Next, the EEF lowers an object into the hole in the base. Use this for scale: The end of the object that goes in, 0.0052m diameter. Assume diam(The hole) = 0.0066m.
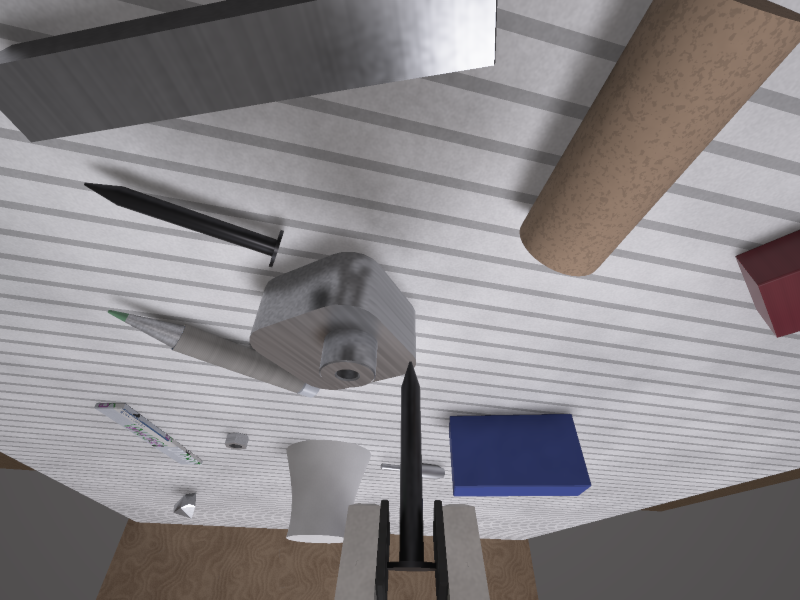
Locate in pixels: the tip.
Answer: (410, 361)
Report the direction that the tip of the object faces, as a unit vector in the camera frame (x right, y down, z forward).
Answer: [0.01, -0.78, 0.63]
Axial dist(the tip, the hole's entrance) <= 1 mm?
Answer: yes
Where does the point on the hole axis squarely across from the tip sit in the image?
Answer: (347, 375)
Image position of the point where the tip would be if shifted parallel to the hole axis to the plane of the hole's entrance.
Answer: (410, 361)
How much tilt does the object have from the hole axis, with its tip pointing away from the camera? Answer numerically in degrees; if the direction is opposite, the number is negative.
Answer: 0.0
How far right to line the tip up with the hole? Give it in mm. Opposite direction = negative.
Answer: -18
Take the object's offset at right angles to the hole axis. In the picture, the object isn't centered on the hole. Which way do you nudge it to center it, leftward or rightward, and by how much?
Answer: Leftward, 18 mm
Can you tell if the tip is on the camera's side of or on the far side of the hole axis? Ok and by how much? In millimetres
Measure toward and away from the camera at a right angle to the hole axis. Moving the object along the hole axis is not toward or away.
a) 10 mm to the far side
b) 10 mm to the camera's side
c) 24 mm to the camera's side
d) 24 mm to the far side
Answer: b
